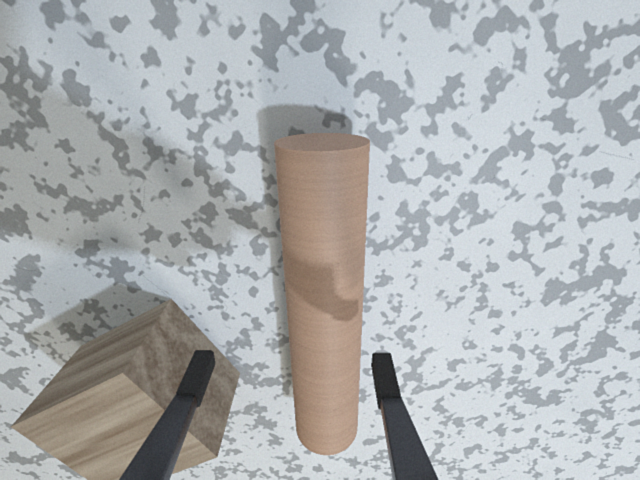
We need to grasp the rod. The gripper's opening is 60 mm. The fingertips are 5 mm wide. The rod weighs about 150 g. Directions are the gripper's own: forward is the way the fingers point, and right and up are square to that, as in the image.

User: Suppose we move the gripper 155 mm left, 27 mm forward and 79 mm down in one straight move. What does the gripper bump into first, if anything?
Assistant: The block
